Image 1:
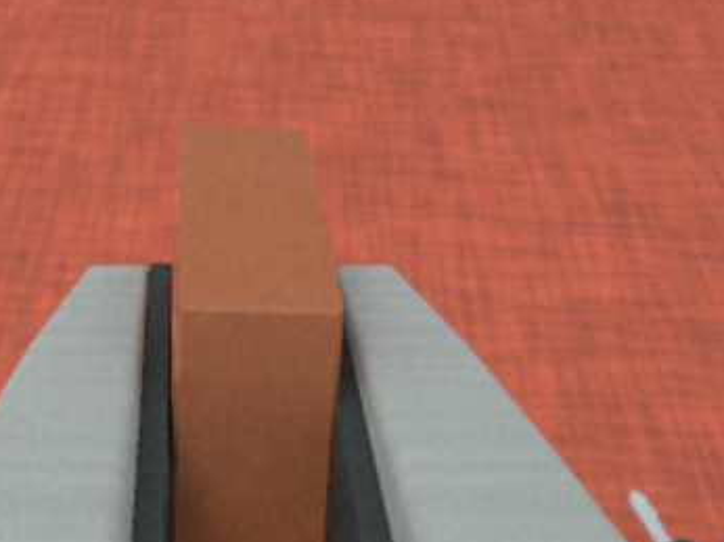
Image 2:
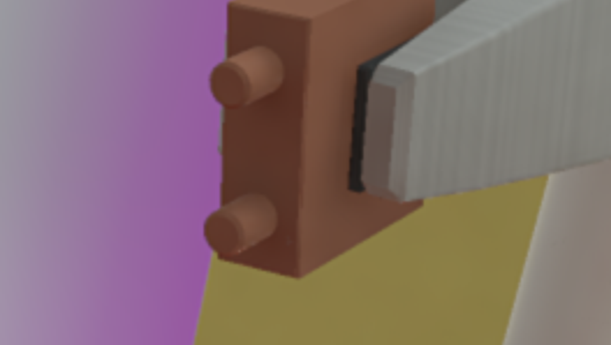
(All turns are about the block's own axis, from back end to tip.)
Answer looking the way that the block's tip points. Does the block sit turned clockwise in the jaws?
yes
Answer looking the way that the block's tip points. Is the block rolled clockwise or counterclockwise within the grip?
clockwise
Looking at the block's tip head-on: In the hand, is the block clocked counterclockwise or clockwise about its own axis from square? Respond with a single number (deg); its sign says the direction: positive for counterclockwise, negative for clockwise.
2
